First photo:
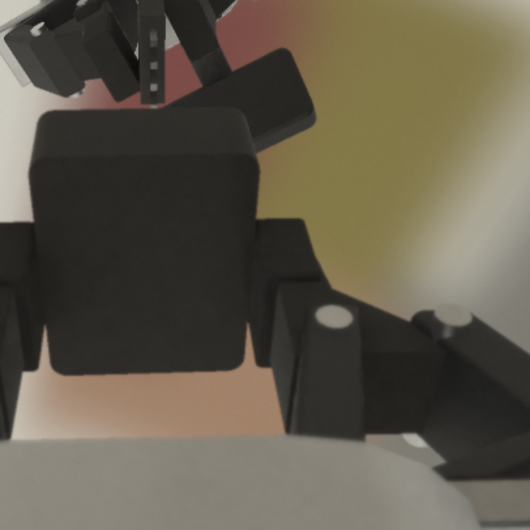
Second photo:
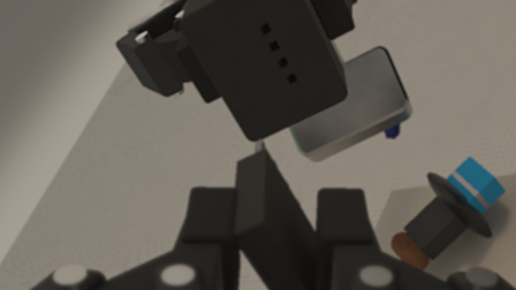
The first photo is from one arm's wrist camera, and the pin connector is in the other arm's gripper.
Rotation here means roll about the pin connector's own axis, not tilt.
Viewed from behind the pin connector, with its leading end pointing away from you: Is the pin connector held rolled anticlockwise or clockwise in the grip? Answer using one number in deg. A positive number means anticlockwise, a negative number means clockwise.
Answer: 28
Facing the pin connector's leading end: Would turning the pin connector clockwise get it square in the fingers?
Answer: no
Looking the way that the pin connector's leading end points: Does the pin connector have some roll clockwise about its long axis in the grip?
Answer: no
